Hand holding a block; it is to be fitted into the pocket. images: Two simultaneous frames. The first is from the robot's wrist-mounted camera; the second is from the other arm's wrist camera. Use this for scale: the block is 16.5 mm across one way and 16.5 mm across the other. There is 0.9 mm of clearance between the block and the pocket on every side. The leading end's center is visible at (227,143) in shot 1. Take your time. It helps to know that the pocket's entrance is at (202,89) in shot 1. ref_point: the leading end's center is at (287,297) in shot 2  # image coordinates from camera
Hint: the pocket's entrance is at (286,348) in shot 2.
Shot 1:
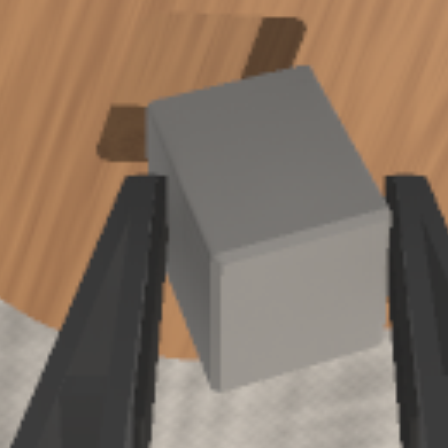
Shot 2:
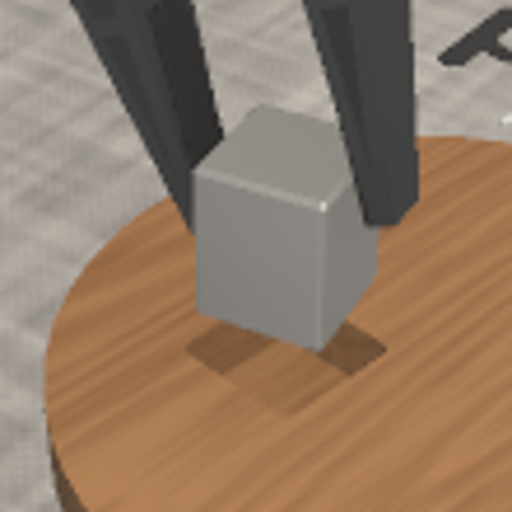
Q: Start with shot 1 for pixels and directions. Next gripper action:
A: Turn the block 18° clockwise, as seen from its rear end. Then guide it straight in.
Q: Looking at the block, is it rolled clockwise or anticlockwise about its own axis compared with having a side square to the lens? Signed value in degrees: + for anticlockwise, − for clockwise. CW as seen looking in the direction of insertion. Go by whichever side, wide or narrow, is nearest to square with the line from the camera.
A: -19
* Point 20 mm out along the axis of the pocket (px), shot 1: (269,234)
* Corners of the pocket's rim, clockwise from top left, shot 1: (144,10), (310,18), (255,162), (91,160)
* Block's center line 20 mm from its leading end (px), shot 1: (301,301)
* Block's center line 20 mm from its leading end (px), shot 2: (290,154)
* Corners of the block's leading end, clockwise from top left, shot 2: (259,246), (370,280), (317,352), (201,314)
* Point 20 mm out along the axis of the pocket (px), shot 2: (288,213)
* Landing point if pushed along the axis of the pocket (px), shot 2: (286,348)
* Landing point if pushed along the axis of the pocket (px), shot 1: (202,89)
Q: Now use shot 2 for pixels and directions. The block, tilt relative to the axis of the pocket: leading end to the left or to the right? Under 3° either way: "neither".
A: neither
